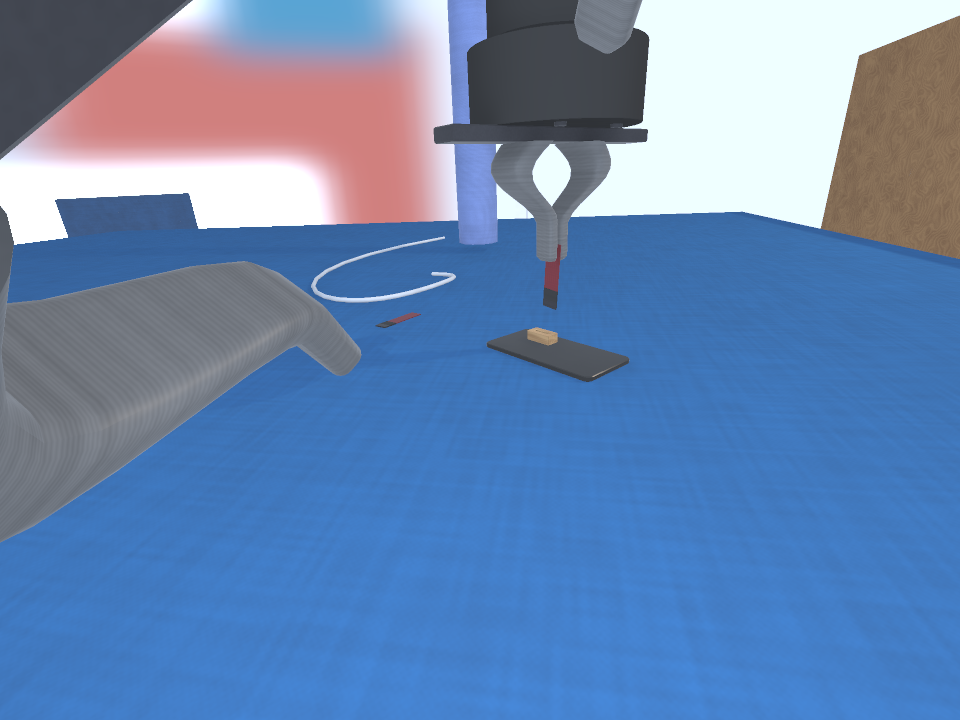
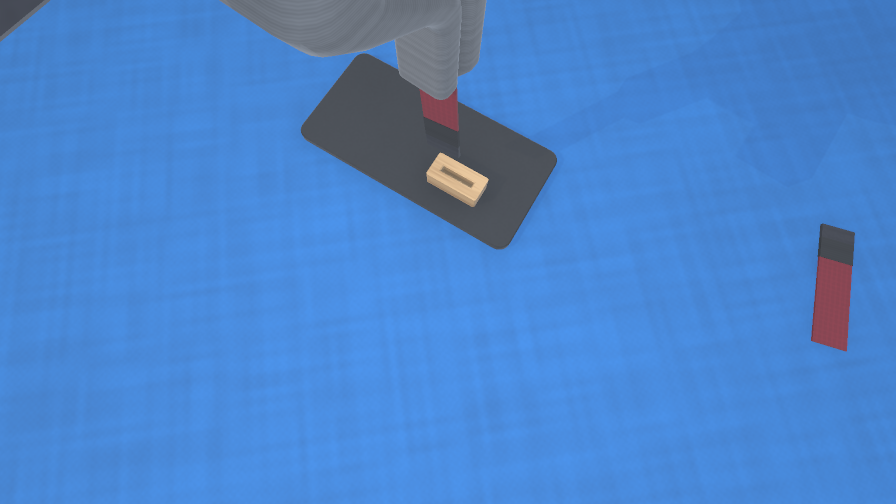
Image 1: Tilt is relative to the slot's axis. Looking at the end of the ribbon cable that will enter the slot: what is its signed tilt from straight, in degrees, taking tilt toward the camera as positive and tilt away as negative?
-8°
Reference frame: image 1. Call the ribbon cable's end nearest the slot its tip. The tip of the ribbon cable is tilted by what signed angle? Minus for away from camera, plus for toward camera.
-8°
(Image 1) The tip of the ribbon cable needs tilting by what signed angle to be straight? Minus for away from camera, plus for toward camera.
+8°
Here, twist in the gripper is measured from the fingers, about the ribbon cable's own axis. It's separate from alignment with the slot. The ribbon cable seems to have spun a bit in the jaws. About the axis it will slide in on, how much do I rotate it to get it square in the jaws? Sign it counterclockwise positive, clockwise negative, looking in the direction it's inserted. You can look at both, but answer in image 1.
-6°
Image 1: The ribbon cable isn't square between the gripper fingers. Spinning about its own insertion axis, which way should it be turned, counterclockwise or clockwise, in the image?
clockwise
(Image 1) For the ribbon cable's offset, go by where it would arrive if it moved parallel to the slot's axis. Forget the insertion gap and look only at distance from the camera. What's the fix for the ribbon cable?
Move it away from the camera.
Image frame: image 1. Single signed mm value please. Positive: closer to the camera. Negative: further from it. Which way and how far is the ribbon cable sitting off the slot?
1.3
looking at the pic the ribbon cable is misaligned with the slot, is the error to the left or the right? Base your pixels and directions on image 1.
to the right
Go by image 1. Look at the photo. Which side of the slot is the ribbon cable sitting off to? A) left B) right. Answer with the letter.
B
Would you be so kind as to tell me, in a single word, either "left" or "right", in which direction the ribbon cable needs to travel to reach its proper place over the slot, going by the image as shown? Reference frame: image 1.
left
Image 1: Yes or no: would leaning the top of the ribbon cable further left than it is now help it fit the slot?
yes
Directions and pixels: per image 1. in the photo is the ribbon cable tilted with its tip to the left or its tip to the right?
left
